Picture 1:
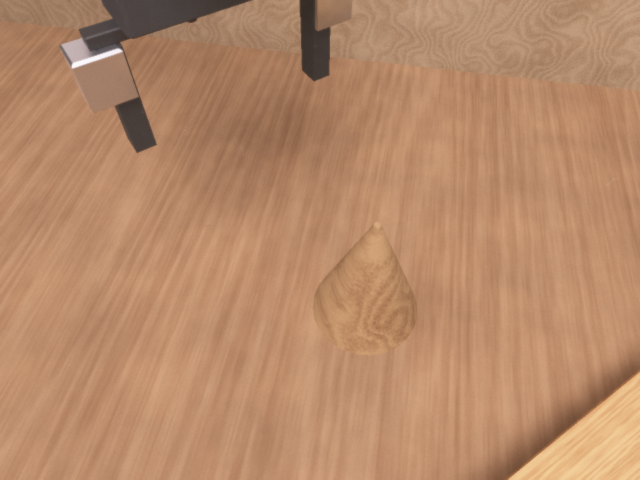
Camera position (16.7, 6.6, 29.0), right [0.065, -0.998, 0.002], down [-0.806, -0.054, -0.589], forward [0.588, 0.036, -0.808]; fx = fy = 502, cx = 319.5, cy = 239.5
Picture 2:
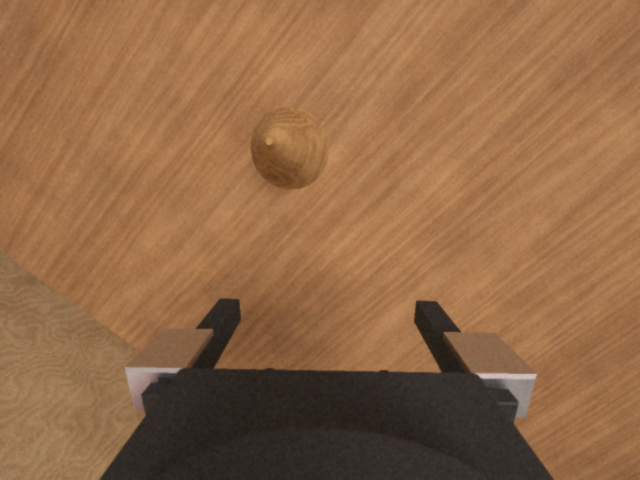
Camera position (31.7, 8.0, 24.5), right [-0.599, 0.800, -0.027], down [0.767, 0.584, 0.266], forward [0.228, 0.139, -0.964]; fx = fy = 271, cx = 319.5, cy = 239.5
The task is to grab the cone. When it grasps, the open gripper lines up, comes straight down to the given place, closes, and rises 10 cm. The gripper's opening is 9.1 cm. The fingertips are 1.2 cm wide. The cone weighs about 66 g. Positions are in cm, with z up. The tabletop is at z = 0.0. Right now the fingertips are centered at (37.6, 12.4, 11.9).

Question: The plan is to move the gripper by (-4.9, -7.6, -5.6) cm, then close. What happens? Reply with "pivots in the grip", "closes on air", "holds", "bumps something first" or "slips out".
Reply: holds

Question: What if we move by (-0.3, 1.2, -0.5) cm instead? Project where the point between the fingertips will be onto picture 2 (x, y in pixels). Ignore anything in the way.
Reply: (346, 313)
